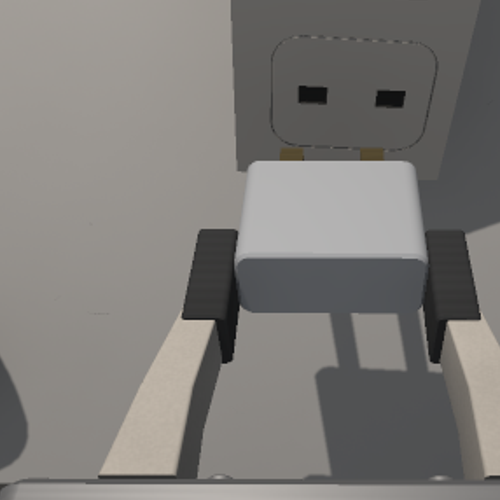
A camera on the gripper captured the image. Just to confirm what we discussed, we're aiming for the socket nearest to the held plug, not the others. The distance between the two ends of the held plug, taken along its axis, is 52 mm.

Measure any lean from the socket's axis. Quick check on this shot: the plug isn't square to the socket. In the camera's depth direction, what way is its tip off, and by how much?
Away from the camera, 3°
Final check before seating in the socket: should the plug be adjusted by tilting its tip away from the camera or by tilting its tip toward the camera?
It should be adjusted by tilting its tip 3° toward the camera.
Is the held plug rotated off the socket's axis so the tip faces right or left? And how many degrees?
Right, 1°
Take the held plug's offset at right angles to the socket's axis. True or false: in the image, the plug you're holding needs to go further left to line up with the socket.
False
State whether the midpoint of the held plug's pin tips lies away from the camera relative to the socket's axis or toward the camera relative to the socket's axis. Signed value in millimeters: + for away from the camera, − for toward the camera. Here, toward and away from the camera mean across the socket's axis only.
8.3
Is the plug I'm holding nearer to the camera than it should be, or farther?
It's farther than it should be.
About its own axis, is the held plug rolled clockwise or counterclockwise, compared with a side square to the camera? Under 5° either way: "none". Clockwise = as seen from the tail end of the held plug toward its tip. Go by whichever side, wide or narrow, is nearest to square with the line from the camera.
none
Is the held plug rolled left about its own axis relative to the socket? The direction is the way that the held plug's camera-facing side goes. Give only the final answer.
Yes
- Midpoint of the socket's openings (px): x=351, y=97
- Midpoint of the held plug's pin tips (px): x=331, y=152
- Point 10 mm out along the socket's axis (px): x=352, y=118
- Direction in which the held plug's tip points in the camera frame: [0.00, -0.71, 0.70]
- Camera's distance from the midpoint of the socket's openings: 20.3 cm
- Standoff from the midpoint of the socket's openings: 13.7 mm
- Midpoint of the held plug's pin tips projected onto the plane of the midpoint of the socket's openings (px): x=331, y=122
